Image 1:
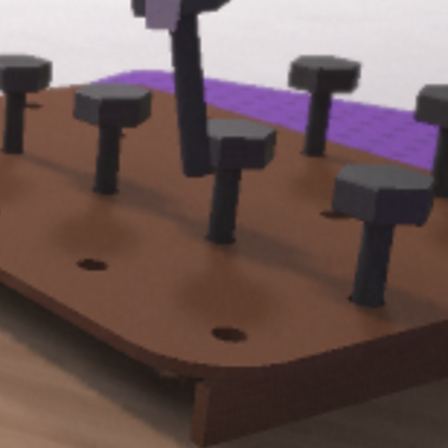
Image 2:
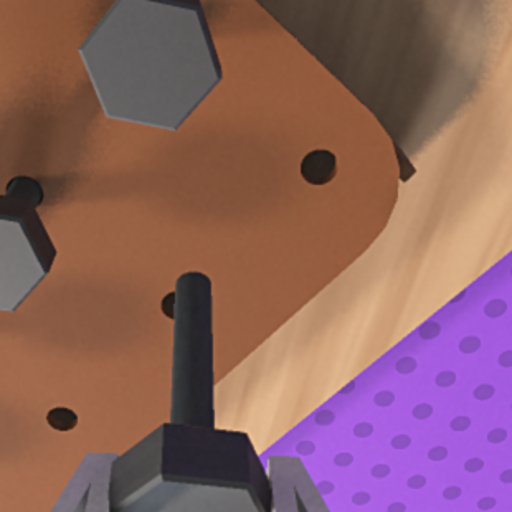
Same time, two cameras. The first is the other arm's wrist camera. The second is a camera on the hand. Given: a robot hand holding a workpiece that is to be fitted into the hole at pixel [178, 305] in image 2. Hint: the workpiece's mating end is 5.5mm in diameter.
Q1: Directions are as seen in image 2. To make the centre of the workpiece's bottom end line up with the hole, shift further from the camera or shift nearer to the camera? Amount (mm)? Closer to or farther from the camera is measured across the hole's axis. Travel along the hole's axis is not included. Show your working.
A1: Image 2: tip at (193, 283), hole at (178, 305)
Image 1: tip at (197, 174), hole at (92, 265)
Let g be the gap along the axis, d the offset away from image 2's camera, and s the offset to the right in image 2
s ≈ 2.4 mm
In image 2 it looks -3.6 mm out along the axis: 0.54 g + 0.84 d - 0.01 s = -3.6
In image 1 it looks 19.6 mm out along the axis: 0.93 g + 0.07 d - 0.35 s = 19.6
Solving: g = 23.4 mm, d = -19.3 mm
Final answer: 19.3 mm further
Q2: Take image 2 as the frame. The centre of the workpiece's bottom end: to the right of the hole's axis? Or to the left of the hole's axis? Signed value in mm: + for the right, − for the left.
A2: 2.4
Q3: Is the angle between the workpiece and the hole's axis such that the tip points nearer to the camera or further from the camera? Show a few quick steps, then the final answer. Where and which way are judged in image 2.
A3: If it were straight, the workpiece would be seen about 31° from end-on
It's seen about 41° from end-on
Its tail end leans 41 - 31 = 10° further from the camera, so its tip points nearer to the camera
Final answer: nearer
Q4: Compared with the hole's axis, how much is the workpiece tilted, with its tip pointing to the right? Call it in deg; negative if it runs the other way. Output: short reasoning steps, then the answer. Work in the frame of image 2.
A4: Tip at (193, 283)
30 mm back along its center line: (192, 448)
If it were straight, that would be at (188, 416)
The difference has a component of 5.4 px to the right
At about 8.59 px/mm, that's 5.4 / 8.59 = 0.6 mm
Its tail end leans asin(0.6 / 30) = 1° that way, so its tip points to the left
Final answer: -1
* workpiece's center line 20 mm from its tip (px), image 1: (188, 75)
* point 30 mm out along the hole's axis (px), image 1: (103, 127)
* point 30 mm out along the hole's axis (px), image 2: (170, 408)
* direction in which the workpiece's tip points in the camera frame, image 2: [-0.02, -0.63, 0.77]
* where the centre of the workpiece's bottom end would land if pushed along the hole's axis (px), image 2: (195, 217)
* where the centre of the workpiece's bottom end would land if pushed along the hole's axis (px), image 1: (185, 284)
